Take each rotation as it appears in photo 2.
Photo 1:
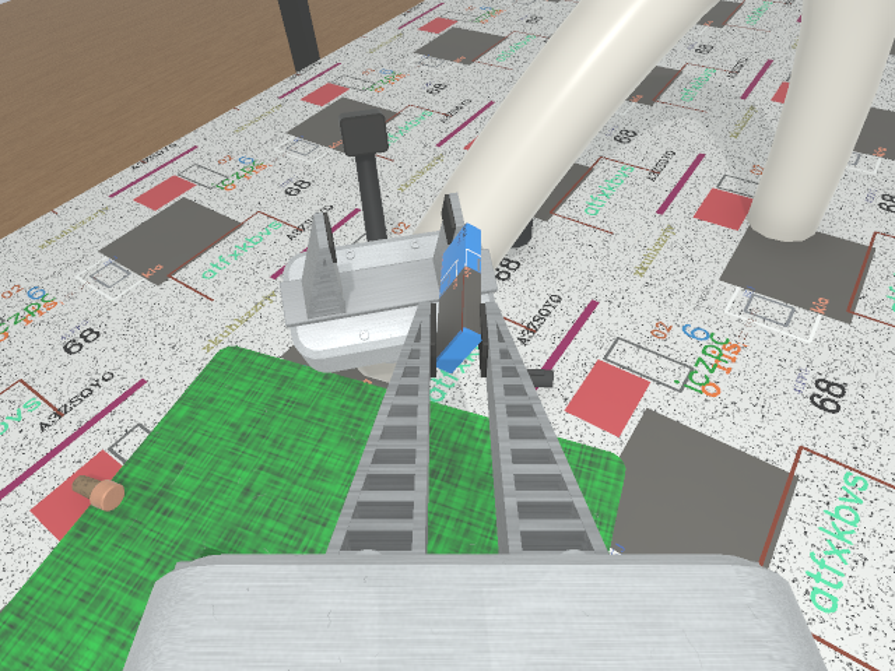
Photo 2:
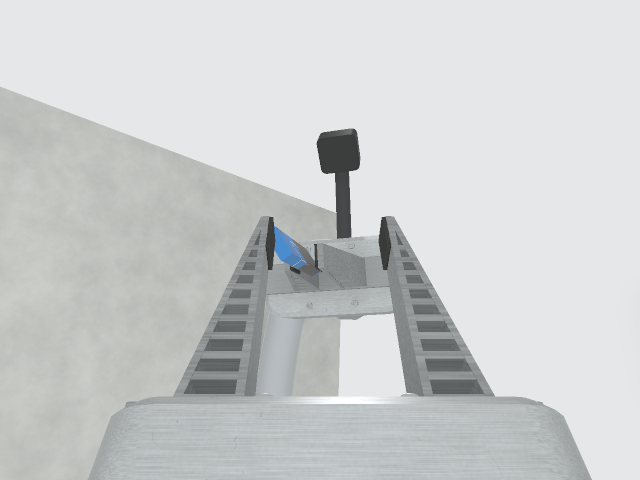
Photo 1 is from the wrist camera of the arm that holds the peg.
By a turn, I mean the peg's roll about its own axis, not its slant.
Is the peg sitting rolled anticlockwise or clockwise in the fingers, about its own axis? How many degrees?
30 degrees anticlockwise

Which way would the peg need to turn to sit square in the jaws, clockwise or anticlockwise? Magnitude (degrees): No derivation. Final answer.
30 degrees clockwise
